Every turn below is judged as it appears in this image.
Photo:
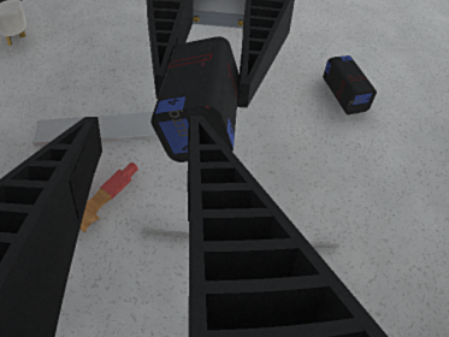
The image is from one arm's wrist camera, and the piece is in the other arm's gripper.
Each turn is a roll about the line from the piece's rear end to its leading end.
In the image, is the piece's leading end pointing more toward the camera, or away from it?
Toward

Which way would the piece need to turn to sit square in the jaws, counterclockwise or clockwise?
Clockwise

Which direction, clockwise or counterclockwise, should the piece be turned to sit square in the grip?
Clockwise
